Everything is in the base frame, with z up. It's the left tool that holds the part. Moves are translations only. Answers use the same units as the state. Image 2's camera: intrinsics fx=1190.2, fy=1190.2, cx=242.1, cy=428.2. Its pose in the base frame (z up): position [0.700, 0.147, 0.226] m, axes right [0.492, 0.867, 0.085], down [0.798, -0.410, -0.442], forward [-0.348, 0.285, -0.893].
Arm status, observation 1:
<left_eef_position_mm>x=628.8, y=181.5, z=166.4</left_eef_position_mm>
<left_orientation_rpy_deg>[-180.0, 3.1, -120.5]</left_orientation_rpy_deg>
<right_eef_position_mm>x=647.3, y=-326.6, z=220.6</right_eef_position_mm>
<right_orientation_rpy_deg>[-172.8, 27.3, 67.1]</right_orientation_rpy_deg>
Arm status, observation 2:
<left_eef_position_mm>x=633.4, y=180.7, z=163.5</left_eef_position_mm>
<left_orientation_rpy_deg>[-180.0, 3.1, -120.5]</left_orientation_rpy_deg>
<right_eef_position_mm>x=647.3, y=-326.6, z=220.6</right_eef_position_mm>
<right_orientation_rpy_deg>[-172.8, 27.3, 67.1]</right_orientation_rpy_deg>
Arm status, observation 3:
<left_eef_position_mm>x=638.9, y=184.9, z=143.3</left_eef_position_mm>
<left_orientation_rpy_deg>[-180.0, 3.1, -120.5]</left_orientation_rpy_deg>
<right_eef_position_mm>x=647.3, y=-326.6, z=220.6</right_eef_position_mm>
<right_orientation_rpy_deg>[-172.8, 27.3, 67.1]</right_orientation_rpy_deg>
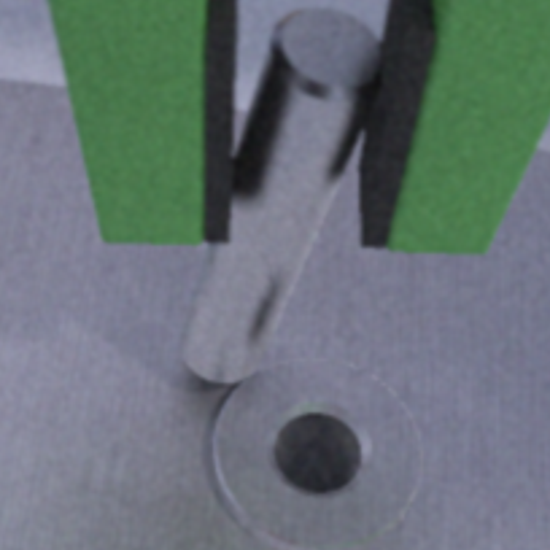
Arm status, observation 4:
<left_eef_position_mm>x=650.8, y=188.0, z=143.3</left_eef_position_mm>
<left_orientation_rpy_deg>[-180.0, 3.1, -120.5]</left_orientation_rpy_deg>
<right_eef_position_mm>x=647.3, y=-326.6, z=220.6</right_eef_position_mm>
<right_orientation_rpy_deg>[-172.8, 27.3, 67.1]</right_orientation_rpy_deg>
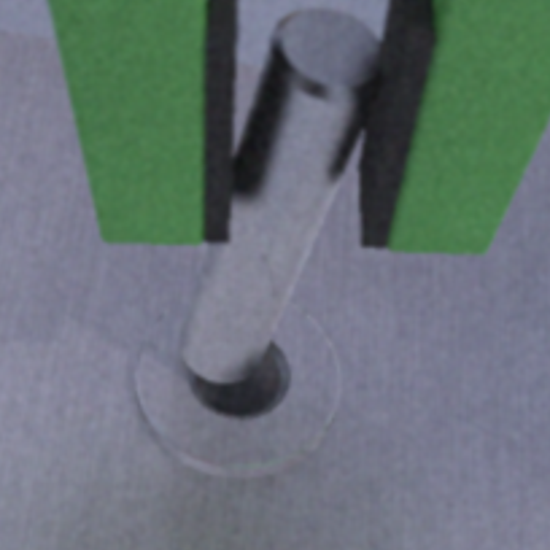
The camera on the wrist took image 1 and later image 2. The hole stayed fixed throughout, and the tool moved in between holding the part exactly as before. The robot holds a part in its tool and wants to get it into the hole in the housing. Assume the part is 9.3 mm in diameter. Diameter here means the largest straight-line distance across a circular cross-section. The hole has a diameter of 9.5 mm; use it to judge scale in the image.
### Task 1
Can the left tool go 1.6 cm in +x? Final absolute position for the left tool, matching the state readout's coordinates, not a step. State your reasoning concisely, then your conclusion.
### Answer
Now at x=650.8, y=188.0, z=143.3
Move by x=16.0, y=0.0, z=0.0
x: 650.8 + 16.0 = 666.8
y: 188.0 + 0.0 = 188.0
z: 143.3 + 0.0 = 143.3
So: x=666.8, y=188.0, z=143.3
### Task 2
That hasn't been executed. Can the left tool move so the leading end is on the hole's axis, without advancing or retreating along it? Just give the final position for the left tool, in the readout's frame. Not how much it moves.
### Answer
x=653.7, y=188.9, z=143.3
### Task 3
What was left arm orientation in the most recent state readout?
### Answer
[-180.0, 3.1, -120.5]
